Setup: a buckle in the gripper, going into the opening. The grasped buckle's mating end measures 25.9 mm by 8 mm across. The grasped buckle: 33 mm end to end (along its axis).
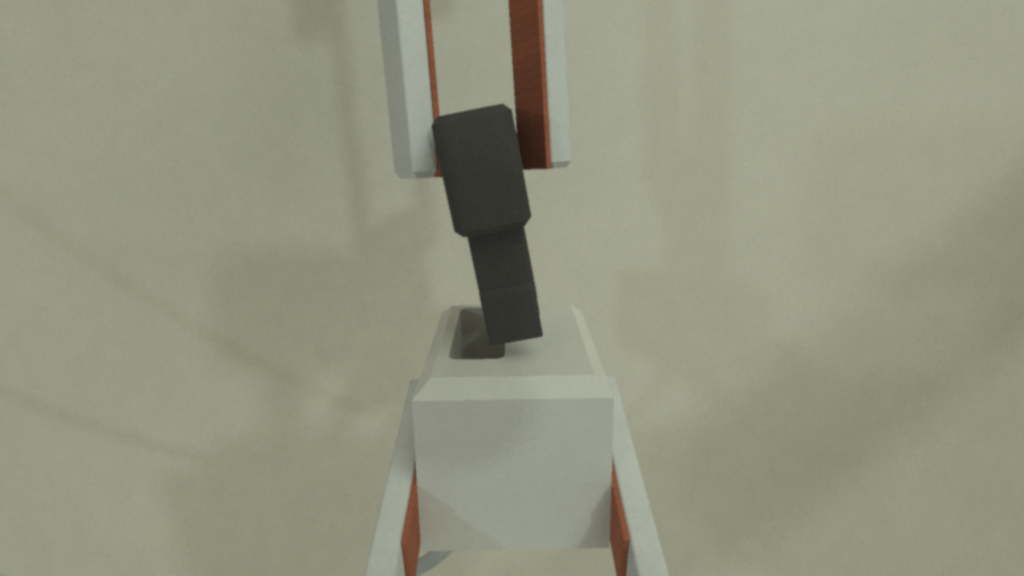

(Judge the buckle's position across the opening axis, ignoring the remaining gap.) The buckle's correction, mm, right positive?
-6.1 mm

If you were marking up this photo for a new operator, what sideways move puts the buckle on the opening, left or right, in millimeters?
Left, 6.1 mm

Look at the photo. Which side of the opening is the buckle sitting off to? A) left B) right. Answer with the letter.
B

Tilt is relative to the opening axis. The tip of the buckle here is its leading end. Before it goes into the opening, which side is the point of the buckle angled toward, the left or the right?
It's angled toward the right.

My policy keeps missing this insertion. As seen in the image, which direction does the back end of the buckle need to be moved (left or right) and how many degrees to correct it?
Right, 10 degrees

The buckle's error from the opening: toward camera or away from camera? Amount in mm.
Toward camera, 3.5 mm.

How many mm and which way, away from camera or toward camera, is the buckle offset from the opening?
3.5 mm toward the camera.

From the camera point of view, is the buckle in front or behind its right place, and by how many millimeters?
In front, 3.5 mm
